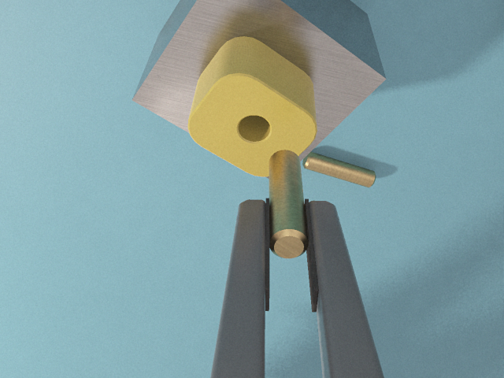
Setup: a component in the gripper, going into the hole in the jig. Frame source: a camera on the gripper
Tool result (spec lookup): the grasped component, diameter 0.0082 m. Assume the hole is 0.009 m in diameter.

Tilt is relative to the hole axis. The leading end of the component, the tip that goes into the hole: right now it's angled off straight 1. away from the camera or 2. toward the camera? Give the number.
1
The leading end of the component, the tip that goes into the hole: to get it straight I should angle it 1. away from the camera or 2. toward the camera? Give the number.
2
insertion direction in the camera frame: [0.05, -0.68, 0.74]
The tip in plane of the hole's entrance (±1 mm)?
no
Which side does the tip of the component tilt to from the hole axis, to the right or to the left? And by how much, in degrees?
left, 1 degree
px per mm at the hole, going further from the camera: 2.9
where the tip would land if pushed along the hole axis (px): (284, 135)
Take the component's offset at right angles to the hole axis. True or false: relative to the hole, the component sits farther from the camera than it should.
True
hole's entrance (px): (254, 129)
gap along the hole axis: 11 mm
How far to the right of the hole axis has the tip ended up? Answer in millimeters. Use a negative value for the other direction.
8
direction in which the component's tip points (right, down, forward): [0.03, -0.57, 0.82]
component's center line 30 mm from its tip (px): (288, 235)
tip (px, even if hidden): (284, 161)
